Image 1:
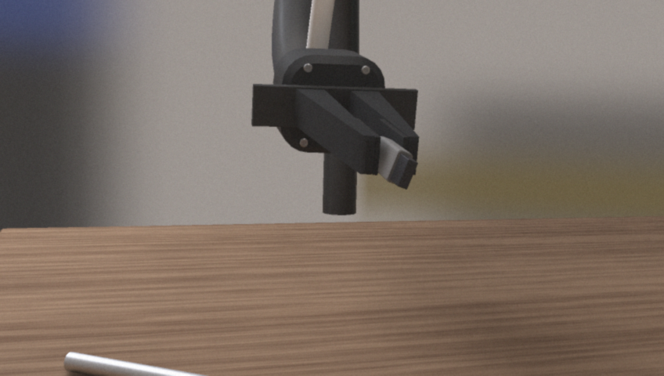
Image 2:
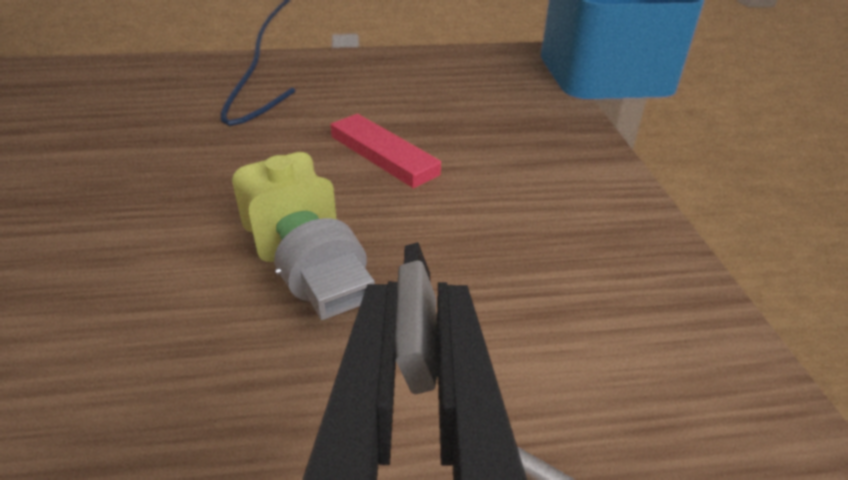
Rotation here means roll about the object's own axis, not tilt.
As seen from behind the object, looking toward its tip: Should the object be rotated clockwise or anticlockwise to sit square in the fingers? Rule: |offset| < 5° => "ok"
Clockwise

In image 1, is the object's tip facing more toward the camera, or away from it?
Toward

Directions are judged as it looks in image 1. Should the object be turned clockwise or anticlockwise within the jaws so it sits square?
Anticlockwise

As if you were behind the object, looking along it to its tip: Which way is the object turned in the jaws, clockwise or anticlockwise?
Anticlockwise
